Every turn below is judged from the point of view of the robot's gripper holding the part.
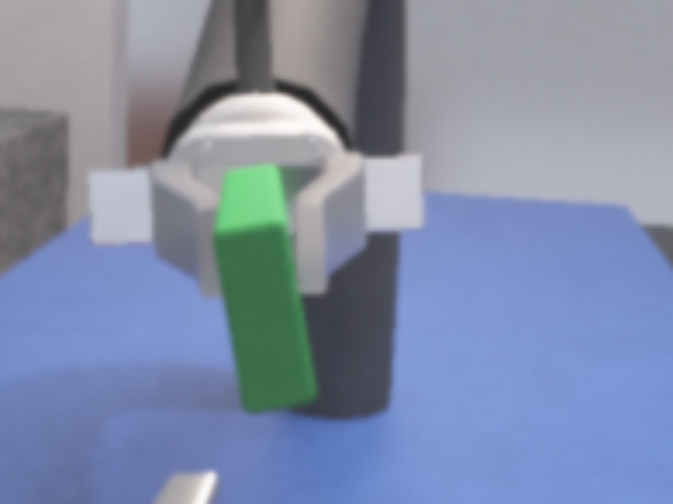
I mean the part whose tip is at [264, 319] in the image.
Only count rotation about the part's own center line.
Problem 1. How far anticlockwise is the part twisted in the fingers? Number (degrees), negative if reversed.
-7

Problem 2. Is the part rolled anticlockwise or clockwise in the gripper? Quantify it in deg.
Clockwise, 7°
